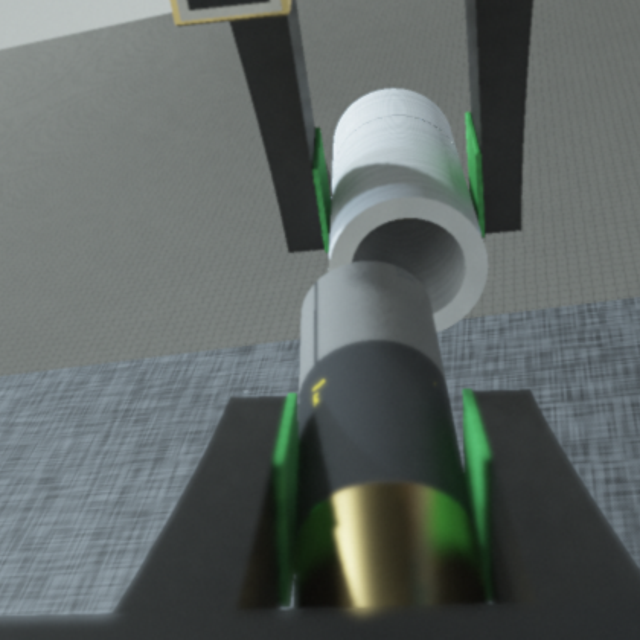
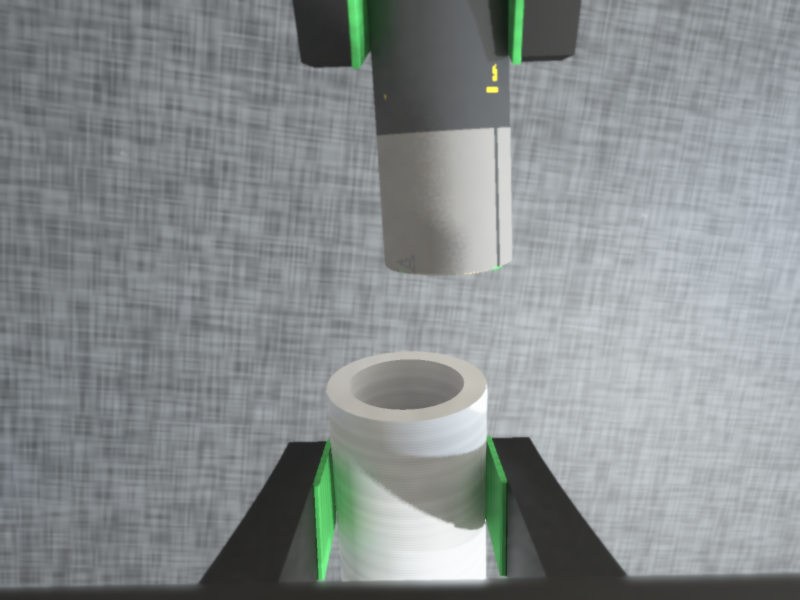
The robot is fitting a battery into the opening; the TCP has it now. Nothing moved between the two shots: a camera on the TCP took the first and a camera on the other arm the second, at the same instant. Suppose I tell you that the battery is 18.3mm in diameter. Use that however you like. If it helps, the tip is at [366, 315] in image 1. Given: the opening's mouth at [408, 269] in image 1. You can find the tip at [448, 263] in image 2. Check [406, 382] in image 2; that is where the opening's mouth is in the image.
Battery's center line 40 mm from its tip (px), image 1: [385, 539]
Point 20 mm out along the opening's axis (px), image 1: [416, 336]
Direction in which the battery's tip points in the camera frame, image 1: [-0.05, -0.44, 0.89]
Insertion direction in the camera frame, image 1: [-0.02, -0.39, 0.92]
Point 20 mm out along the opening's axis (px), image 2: [402, 263]
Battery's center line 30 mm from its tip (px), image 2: [439, 40]
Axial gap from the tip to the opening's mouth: 21 mm
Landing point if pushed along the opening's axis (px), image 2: [449, 394]
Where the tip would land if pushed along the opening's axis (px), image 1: [364, 247]
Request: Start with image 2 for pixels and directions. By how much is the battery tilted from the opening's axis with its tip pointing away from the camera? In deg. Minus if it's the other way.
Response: -3
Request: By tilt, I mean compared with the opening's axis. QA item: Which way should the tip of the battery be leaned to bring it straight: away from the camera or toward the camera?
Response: The tip should be leaned 3° away from the camera.
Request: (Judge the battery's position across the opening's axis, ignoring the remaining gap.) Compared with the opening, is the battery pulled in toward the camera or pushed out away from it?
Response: Pulled in
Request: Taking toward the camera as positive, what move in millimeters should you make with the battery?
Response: -5 mm
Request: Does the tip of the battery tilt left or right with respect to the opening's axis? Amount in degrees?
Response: Right, 1 degree
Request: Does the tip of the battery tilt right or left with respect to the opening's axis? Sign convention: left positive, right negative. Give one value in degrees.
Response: -1
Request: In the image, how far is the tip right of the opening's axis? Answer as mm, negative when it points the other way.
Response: +7
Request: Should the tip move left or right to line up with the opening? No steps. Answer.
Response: Left
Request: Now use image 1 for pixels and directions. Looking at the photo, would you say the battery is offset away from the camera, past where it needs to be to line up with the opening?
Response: No
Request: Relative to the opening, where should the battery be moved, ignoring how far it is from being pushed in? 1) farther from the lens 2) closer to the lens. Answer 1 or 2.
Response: 1
